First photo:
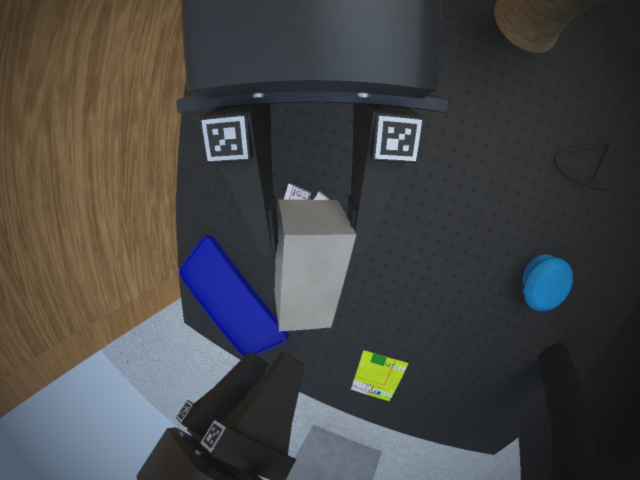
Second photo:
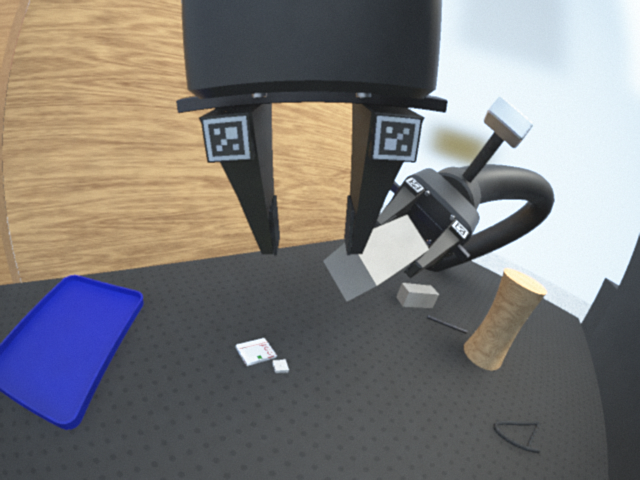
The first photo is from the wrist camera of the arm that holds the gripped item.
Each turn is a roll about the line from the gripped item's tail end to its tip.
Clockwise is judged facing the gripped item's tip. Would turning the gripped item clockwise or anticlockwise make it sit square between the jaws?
Anticlockwise
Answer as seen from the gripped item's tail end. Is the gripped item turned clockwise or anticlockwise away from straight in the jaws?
Anticlockwise
